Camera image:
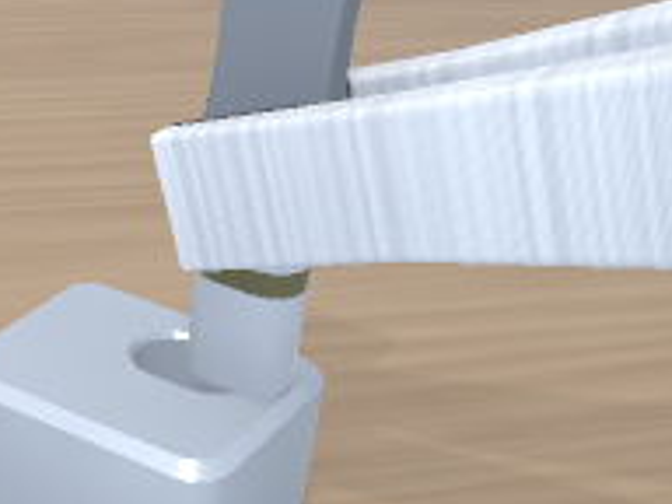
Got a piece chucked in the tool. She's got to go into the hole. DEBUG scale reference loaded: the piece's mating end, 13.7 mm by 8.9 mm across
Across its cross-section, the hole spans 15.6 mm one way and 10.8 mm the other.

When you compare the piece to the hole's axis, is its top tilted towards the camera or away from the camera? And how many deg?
0°
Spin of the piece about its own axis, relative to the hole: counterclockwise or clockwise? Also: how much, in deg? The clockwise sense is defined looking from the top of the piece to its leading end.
1° clockwise
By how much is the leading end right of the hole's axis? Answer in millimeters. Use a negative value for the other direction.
5.6
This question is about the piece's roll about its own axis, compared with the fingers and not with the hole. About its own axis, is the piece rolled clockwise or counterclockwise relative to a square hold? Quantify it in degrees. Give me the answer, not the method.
0°
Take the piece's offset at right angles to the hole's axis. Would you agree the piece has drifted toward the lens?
Yes
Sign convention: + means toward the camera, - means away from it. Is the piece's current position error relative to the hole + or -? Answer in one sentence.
The error is +.
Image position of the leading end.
[237, 373]
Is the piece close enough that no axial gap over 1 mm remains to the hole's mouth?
Yes
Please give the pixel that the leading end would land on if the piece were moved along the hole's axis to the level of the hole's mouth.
[237, 374]
